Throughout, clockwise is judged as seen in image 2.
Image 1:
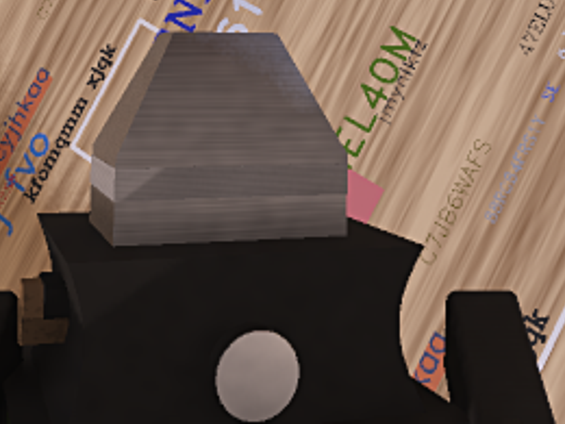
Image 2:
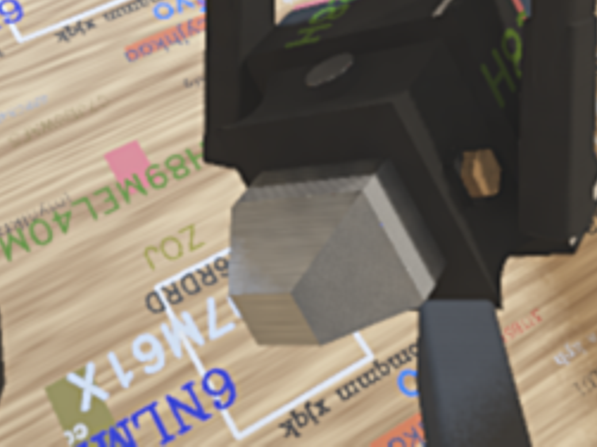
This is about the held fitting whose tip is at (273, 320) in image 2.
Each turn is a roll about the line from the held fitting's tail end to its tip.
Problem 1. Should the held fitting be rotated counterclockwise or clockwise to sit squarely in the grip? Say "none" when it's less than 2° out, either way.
Clockwise

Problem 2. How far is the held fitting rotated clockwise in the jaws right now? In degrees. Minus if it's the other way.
-19

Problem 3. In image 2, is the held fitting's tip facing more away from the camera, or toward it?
Toward
